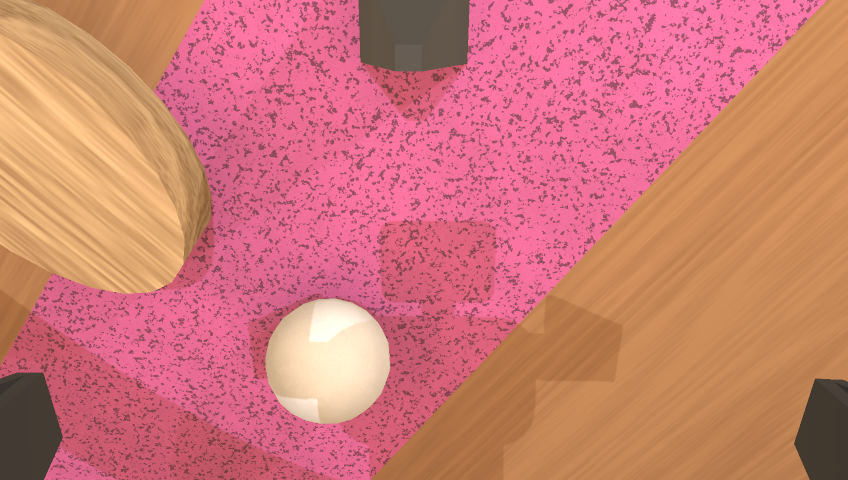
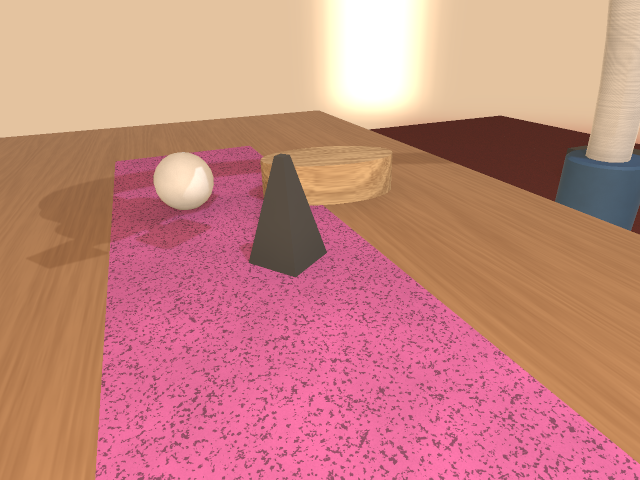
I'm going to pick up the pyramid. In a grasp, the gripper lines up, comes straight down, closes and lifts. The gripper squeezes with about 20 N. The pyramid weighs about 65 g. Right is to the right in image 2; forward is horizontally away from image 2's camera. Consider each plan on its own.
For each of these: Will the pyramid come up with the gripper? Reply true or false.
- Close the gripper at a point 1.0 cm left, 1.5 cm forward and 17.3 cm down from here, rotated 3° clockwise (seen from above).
false
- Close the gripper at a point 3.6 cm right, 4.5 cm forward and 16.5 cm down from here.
false
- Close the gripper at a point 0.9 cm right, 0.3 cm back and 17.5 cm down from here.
true
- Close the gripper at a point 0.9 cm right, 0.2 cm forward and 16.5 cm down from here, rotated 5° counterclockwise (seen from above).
true
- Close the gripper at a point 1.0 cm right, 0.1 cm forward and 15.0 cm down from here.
false
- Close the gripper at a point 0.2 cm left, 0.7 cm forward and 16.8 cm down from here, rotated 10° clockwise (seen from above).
false
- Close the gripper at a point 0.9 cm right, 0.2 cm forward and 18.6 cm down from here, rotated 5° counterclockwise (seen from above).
true
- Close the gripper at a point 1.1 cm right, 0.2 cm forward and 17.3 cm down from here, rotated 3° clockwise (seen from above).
true
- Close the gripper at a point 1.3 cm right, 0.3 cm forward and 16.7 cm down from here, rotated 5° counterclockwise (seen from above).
true
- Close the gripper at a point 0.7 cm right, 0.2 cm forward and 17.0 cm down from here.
true
